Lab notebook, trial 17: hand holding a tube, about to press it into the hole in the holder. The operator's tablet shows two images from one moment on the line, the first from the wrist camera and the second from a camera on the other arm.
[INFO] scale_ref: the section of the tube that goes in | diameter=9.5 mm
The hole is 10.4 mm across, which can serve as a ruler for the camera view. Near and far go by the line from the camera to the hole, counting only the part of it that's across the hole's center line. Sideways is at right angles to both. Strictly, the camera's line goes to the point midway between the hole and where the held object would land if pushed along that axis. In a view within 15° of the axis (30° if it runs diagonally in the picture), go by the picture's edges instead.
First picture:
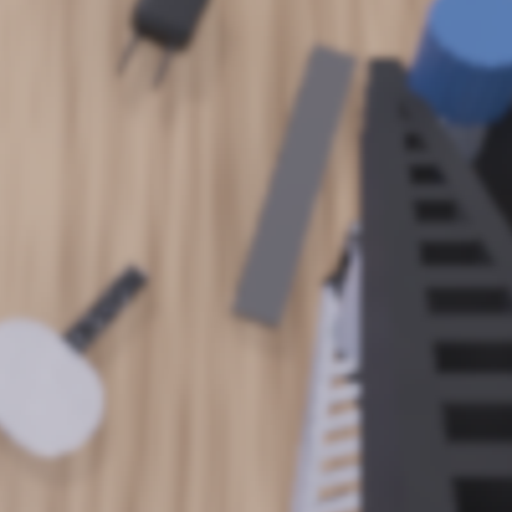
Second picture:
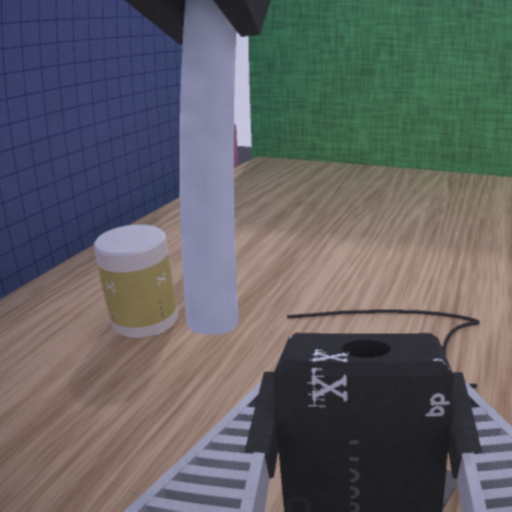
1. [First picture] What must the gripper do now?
Shift the tube 10.4 mm to the right and 29.5 mm further from the camera. Then slide it straight in.
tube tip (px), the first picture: (360, 336)
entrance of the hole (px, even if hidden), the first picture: (470, 249)
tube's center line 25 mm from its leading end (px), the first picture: (389, 263)
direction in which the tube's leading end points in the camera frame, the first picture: [0.00, 0.56, 0.83]
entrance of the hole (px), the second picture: (365, 348)
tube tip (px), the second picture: (212, 326)
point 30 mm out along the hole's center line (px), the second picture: (366, 205)
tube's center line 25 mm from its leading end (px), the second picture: (206, 188)
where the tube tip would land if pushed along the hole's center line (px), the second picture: (216, 372)
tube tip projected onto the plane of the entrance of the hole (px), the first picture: (351, 359)
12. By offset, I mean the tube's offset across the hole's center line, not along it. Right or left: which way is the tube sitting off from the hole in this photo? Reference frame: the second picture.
left
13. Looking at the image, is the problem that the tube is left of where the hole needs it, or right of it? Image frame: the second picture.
It's left of it.
